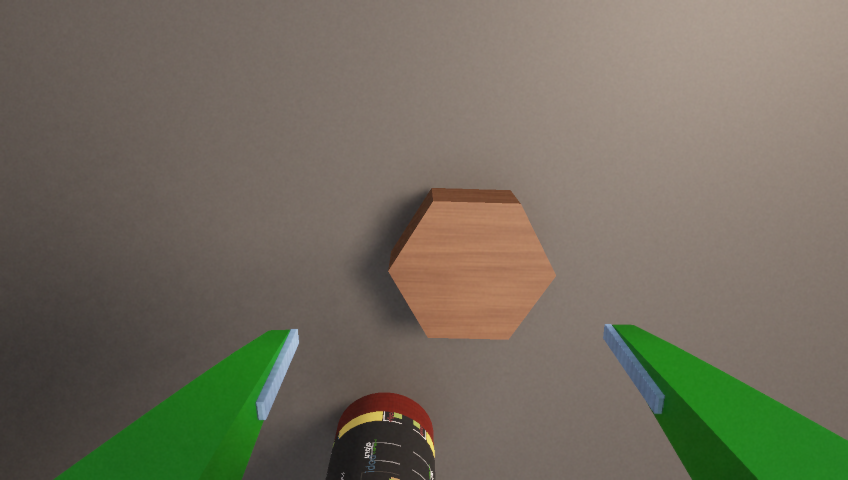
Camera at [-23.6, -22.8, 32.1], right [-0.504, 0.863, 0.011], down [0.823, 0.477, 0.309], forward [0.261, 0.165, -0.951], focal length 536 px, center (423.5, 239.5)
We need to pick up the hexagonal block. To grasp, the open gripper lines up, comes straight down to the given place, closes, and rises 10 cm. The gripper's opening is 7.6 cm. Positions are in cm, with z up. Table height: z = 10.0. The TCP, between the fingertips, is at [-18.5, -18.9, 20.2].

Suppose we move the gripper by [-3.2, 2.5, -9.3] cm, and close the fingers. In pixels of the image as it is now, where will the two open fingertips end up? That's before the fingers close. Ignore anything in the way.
[438, 192] and [624, 189]

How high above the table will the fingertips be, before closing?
0.9 cm

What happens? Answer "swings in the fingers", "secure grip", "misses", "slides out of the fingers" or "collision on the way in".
collision on the way in
